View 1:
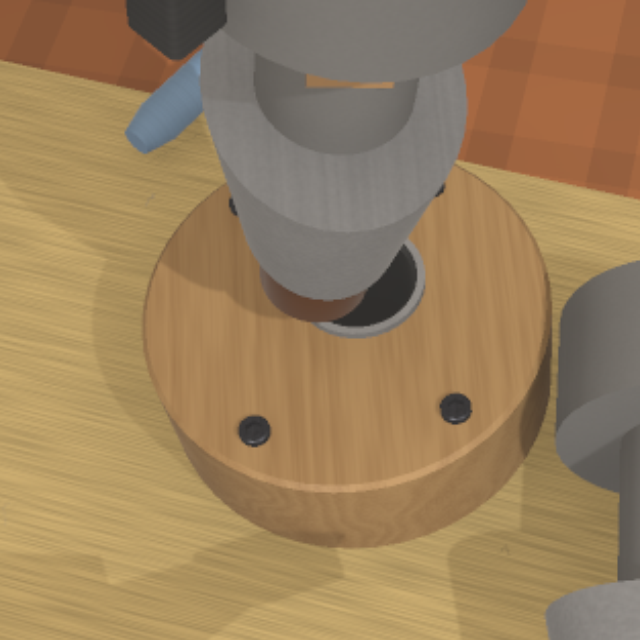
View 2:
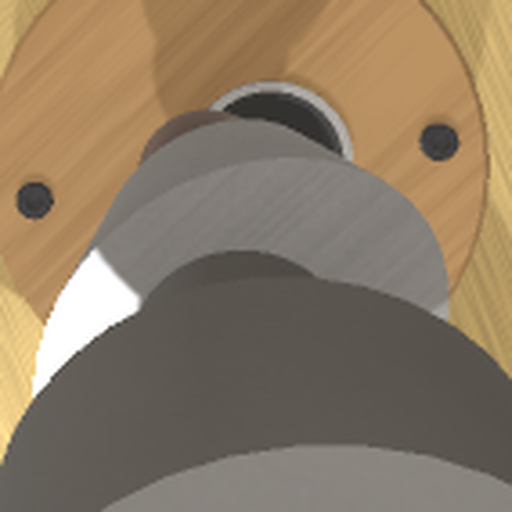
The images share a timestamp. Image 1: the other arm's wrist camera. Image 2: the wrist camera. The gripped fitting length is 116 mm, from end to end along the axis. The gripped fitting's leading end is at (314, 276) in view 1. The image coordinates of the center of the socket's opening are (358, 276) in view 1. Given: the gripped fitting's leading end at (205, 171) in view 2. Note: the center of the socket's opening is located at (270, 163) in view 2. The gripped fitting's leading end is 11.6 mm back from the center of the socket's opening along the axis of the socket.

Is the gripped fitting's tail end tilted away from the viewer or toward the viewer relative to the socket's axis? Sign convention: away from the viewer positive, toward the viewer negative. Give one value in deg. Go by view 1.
-7
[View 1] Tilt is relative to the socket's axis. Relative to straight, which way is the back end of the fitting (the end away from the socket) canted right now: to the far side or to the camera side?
Camera side
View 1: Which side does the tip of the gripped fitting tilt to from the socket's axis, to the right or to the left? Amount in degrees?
10 deg left
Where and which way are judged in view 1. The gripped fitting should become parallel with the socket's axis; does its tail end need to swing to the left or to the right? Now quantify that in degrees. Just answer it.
10 deg left
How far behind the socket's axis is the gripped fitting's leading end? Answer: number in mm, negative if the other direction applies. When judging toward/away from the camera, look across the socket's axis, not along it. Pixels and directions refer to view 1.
-5.9
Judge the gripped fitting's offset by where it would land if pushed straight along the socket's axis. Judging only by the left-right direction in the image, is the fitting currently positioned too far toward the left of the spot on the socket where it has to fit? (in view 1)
Yes
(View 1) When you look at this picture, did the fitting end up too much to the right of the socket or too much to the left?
left
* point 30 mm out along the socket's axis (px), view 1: (338, 178)
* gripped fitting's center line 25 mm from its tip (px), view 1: (322, 203)
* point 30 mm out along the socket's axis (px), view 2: (282, 193)
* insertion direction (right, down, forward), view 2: [0.07, -0.11, 0.99]
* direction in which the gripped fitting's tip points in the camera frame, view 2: [0.01, -0.31, 0.95]
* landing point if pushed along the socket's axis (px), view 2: (204, 161)
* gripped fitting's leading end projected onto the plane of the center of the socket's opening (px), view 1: (323, 311)
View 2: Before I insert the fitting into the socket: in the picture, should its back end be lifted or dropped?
Lifted
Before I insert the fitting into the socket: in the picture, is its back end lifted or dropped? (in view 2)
Dropped
